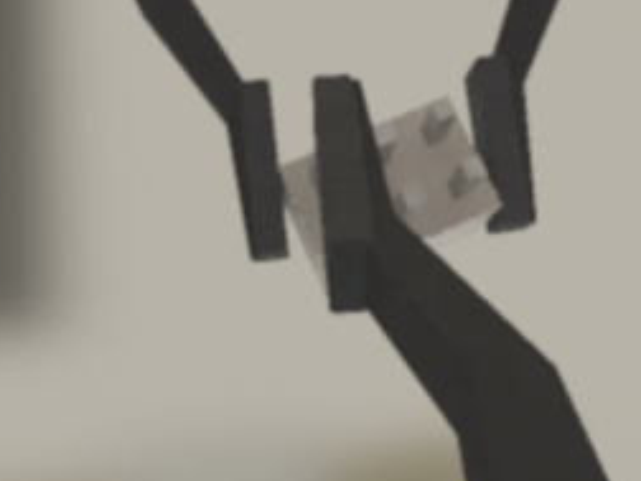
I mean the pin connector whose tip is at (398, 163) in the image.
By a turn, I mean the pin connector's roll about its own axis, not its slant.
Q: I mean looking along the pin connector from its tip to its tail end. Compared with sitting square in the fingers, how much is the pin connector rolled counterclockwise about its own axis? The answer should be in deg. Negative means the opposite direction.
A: +17
